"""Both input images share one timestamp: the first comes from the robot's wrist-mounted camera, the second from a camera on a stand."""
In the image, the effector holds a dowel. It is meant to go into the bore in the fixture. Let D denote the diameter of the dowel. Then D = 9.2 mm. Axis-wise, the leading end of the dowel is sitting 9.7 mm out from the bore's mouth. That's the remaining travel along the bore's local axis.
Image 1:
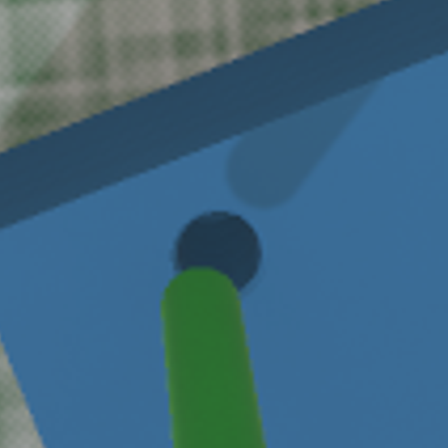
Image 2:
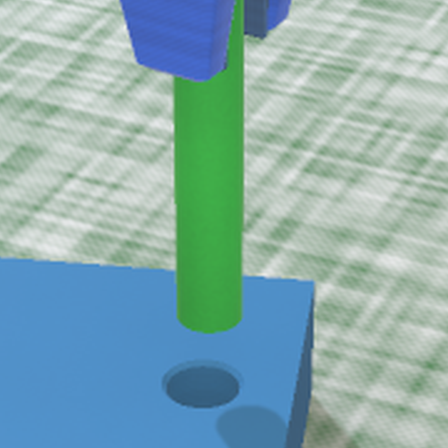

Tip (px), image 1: (200, 307)
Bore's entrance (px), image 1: (219, 256)
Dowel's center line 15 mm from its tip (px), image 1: (211, 388)
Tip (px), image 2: (209, 314)
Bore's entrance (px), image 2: (203, 383)
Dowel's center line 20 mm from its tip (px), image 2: (209, 190)
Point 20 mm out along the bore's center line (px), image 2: (202, 262)
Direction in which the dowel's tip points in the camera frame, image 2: [-0.01, 0.84, 0.55]
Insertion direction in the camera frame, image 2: [-0.02, 0.84, 0.54]
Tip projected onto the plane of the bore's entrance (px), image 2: (209, 371)
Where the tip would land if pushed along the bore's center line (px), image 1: (195, 261)

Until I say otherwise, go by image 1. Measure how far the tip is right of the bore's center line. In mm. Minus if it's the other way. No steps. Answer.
-3

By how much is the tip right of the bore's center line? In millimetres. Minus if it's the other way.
-3

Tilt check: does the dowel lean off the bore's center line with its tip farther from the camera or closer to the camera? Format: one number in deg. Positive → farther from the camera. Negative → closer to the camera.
0

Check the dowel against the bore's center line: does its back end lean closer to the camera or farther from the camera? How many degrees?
0°
